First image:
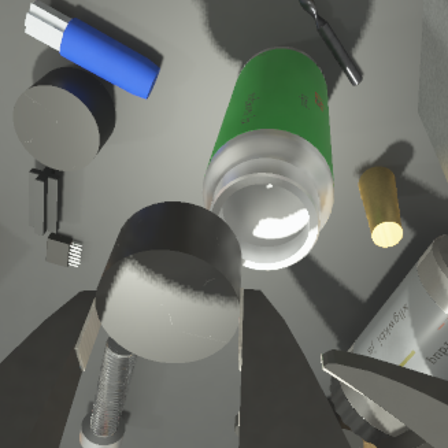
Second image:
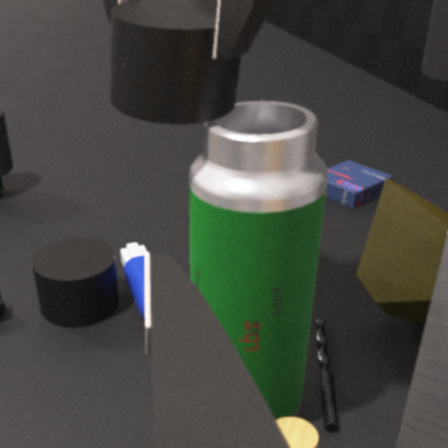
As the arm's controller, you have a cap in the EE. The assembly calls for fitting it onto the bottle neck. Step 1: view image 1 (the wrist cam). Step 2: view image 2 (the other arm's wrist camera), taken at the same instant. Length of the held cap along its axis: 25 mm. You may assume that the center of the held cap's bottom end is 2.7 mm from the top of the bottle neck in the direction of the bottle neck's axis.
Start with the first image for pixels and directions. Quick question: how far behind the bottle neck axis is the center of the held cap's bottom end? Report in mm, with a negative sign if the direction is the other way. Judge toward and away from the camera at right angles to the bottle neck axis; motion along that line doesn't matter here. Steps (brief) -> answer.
The first image: leading end at (179, 258), bottle neck at (263, 226)
The second image: leading end at (172, 101), bottle neck at (260, 118)
Let g be the gap along the axis, d the offset away from the first image's camera, and s the offset to the right in the first image
s ≈ -21.2 mm
In the first image it looks 12.2 mm out along the axis: 0.53 g + 0.84 d + 0.12 s = 12.2
In the second image it looks 4.9 mm out along the axis: 0.94 g - 0.2 d - 0.26 s = 4.9
Solving: g = 2.7 mm, d = 15.8 mm
So: 15.8
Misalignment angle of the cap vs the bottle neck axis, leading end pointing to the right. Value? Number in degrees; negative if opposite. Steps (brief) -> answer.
Leading end at (179, 258)
20 mm back along its center line: (170, 300)
If it were straight, that would be at (164, 302)
The difference has a component of 5.5 px to the right
At about 3.85 px/mm, that's 5.5 / 3.85 = 1.4 mm
Its tail end leans asin(1.4 / 20) = 4° that way, so its leading end points to the left
So: -4
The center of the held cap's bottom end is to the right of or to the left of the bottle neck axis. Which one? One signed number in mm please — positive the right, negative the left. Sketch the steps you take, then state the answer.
Leading end at (179, 258), bottle neck at (263, 226)
Gap along the axis ≈ 2.7 mm
Pushed straight on, it lands at (180, 253)
Its miss has a component of 74.3 px to the left
Scale that way ≈ 3.5 px/mm
Offset = 74.3 / 3.5 = 21.2 mm
So: -21.2
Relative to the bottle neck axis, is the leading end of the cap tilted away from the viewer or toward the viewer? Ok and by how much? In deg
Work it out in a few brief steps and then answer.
Leading end at (179, 258)
20 mm back along its center line: (170, 300)
If it were straight, that would be at (164, 302)
The difference has a component of 3.3 px toward the viewer
At about 2.85 px/mm, that's 3.3 / 2.85 = 1.2 mm
Its tail end leans asin(1.2 / 20) = 3° that way, so its leading end points away from the viewer
So: away, 3°
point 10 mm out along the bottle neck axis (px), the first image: (261, 246)
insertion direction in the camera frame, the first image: [0.10, -0.65, 0.75]
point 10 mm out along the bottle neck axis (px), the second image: (261, 82)
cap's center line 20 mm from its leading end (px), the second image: (176, 30)
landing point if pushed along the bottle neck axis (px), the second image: (172, 110)
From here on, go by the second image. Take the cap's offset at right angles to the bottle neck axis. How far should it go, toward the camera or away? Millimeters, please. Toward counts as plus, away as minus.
+8.8 mm
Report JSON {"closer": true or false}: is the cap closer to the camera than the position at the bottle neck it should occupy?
{"closer": false}
